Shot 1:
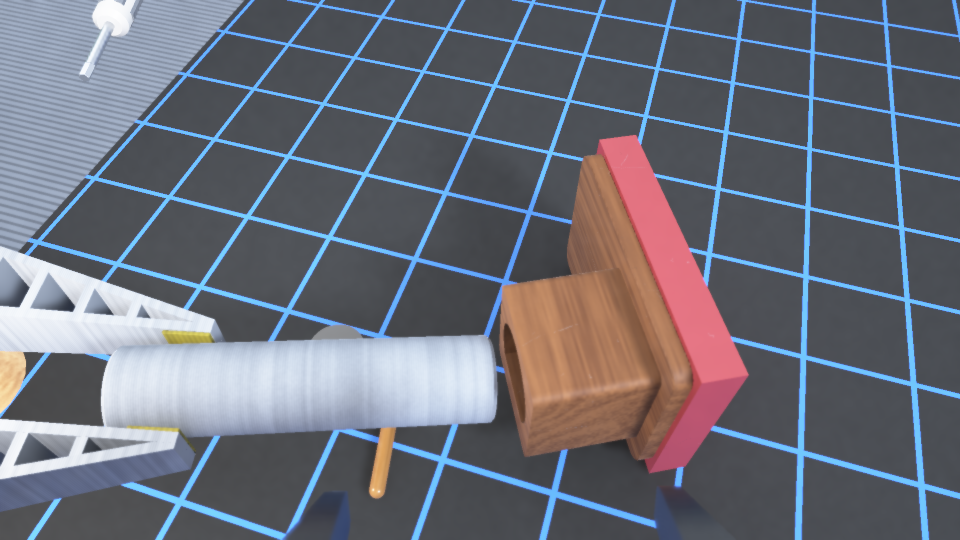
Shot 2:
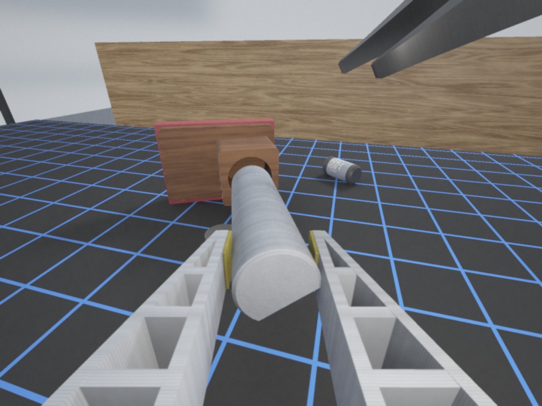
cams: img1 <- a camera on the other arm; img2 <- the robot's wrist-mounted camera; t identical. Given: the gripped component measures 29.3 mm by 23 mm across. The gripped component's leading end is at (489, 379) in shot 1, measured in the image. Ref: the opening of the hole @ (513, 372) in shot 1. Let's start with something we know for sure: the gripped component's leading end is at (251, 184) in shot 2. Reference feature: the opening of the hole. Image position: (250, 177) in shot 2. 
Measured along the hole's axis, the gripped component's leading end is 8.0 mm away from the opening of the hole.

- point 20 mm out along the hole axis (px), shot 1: (454, 382)
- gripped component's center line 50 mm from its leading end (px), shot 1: (335, 385)
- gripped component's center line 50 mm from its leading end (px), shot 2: (258, 211)
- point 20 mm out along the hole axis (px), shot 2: (254, 188)
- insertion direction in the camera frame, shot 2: [-0.22, -0.46, 0.86]
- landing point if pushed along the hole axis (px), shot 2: (250, 180)
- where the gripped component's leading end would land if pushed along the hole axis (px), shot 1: (513, 375)
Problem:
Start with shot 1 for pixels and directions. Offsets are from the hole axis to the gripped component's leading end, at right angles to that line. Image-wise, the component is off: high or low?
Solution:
Low
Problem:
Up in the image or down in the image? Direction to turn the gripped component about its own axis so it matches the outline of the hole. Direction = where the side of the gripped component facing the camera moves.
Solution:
down
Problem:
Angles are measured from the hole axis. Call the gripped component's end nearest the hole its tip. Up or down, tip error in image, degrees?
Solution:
Down 7°
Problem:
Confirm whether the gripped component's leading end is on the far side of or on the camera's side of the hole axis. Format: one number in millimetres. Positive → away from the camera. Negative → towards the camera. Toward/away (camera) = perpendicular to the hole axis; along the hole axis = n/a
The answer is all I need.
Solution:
2
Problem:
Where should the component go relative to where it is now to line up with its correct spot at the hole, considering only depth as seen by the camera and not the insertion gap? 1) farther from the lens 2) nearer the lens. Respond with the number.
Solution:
2
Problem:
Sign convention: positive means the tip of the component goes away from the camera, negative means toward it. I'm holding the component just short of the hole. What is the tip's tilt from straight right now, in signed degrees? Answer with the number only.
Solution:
4
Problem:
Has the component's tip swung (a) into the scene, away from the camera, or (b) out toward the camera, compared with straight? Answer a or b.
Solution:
a
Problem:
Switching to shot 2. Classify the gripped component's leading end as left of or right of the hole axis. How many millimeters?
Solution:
left, 1 mm
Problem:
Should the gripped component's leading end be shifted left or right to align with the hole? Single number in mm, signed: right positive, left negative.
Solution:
1
